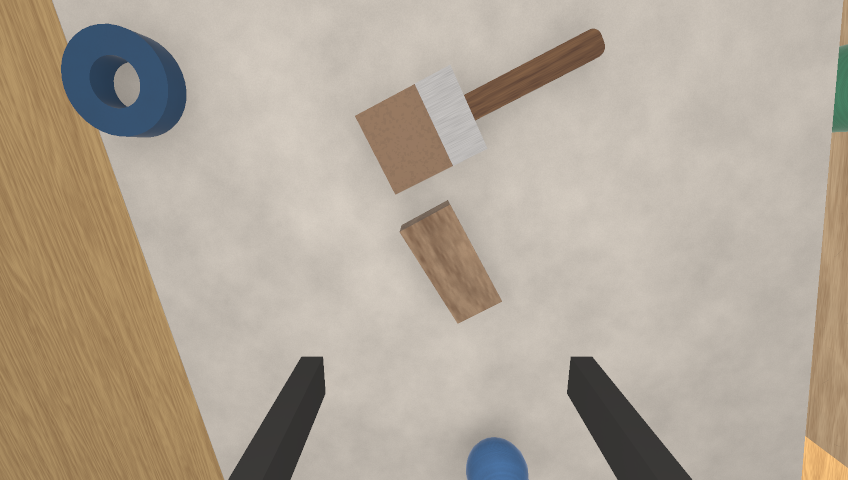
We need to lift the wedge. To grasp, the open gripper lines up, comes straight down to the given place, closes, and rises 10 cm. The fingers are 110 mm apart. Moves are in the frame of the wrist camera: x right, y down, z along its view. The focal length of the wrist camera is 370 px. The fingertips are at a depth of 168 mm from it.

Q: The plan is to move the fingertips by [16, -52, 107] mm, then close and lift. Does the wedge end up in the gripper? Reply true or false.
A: true

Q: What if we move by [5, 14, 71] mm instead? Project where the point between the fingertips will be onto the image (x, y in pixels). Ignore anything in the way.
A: [448, 355]

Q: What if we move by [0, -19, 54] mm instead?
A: [440, 309]
